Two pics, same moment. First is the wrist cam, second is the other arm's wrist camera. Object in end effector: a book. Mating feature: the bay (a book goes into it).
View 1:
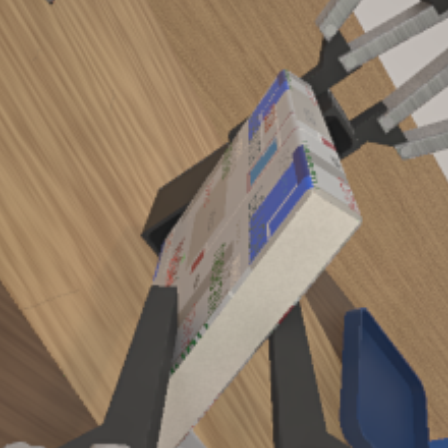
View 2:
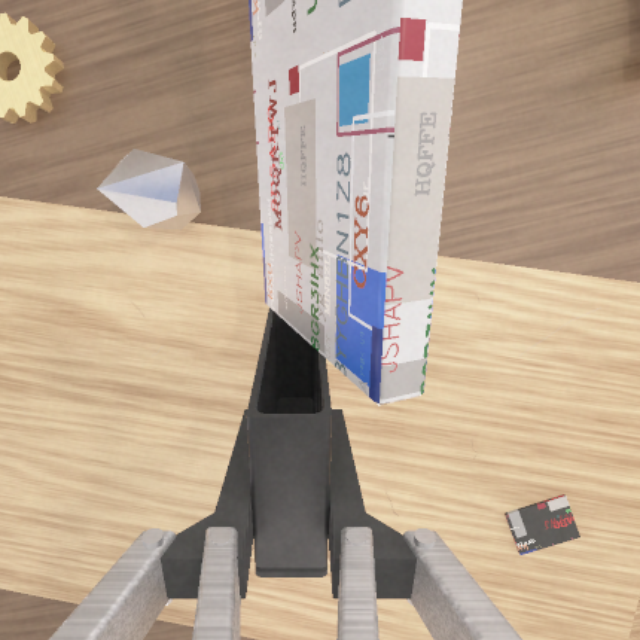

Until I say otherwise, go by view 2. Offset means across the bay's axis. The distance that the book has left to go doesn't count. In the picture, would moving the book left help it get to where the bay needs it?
Yes

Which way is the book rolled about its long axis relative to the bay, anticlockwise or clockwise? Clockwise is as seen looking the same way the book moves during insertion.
anticlockwise

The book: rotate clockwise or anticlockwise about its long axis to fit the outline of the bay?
clockwise

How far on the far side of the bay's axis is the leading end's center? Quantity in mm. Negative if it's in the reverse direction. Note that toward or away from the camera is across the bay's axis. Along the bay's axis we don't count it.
-0.4

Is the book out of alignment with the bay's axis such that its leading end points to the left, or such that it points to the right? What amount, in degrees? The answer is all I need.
right, 1°

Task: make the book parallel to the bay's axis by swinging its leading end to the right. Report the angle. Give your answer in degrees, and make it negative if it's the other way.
-1

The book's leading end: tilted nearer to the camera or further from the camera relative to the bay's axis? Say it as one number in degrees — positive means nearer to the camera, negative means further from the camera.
0

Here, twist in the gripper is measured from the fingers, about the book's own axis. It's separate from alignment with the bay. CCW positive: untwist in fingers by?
+31°

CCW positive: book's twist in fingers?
-31°

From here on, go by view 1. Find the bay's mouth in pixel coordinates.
[246, 192]

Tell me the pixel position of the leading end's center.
[232, 171]

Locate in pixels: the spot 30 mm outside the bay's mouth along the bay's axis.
[245, 224]

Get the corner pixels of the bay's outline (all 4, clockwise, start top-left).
[146, 235], [333, 112], [354, 145], [169, 263]

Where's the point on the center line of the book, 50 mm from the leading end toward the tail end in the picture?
[228, 227]

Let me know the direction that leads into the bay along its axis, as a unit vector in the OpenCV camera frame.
[0.04, -0.42, 0.91]

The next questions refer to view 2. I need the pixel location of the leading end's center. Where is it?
[325, 339]

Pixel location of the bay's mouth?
[293, 340]

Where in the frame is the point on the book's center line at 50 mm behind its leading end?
[325, 169]

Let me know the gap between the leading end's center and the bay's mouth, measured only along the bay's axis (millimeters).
0.5 mm

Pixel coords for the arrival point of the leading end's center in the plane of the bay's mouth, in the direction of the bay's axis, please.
[325, 341]

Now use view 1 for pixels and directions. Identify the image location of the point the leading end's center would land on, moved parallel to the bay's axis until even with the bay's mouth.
[232, 171]

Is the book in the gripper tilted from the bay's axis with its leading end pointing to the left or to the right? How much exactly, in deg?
left, 1°

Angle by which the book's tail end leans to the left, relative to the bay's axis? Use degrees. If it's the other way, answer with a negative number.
-1
